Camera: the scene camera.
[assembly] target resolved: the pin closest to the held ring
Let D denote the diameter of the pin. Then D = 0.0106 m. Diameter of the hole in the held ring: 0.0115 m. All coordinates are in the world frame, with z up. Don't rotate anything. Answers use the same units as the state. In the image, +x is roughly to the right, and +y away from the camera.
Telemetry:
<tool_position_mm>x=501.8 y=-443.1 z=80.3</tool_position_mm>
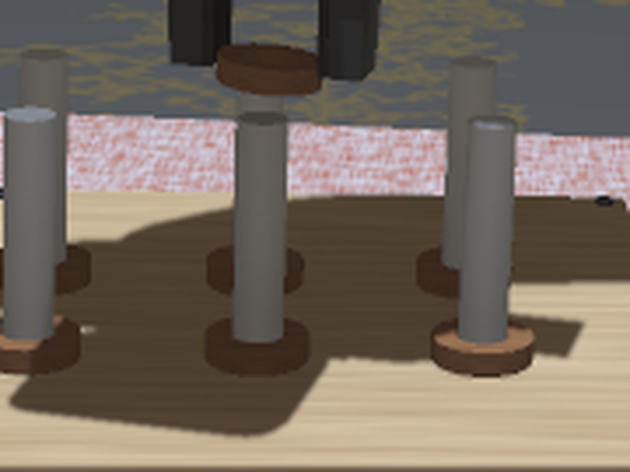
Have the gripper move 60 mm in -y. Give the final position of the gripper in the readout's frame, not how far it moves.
x=501.8 y=-503.1 z=80.3
